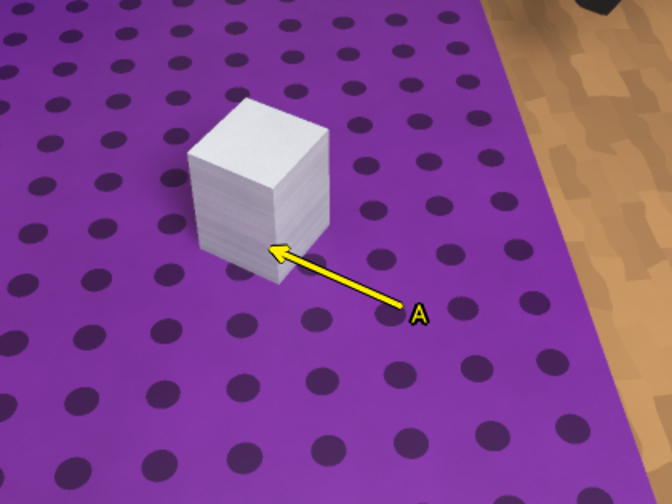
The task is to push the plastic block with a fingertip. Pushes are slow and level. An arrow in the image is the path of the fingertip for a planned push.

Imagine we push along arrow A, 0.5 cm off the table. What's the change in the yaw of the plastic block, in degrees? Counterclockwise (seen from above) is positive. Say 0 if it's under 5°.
-24
